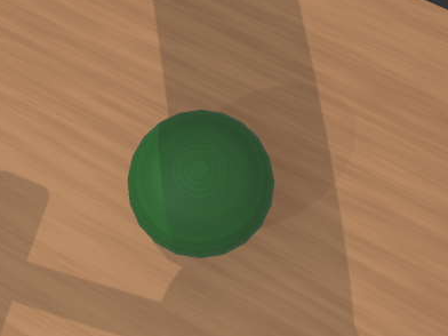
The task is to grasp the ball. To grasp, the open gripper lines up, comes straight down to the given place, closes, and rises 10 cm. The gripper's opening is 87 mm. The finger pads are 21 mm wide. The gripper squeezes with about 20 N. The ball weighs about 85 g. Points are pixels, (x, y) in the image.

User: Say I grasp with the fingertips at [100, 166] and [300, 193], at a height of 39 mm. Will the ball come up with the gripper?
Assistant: Yes.
